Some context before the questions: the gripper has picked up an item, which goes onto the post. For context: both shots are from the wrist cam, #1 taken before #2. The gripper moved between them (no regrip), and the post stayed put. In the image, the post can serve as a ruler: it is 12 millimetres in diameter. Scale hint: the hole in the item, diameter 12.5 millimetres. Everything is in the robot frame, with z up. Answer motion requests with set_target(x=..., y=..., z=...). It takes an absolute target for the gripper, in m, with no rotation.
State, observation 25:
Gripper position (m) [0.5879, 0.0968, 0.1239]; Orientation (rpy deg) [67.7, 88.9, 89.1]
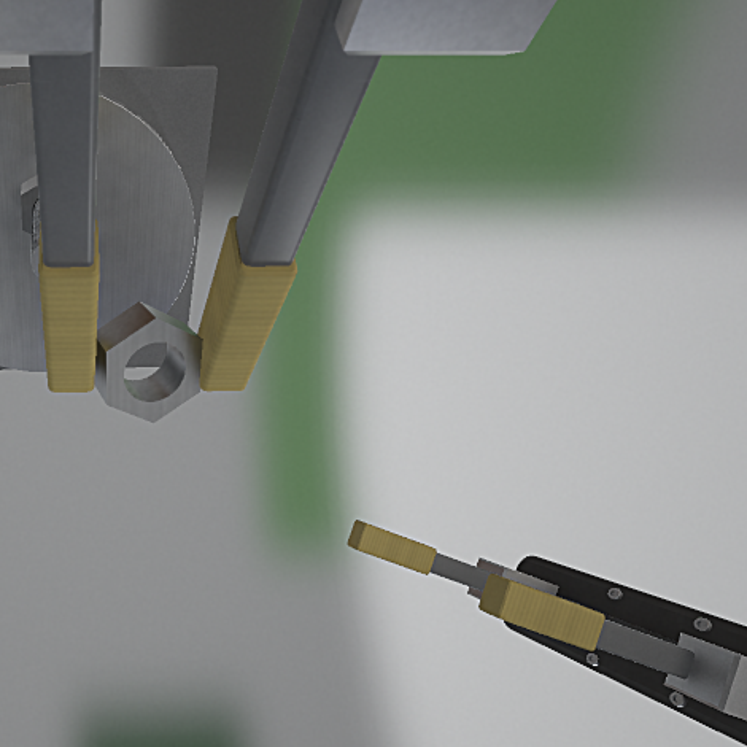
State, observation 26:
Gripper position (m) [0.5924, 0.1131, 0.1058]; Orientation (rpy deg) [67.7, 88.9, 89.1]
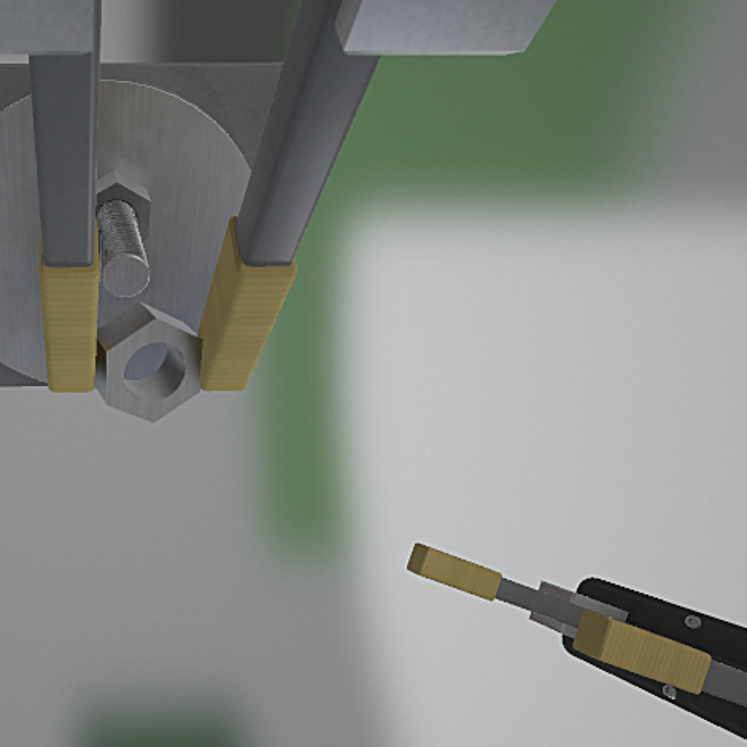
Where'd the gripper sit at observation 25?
[0.5879, 0.0968, 0.1239]
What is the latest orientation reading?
[67.7, 88.9, 89.1]
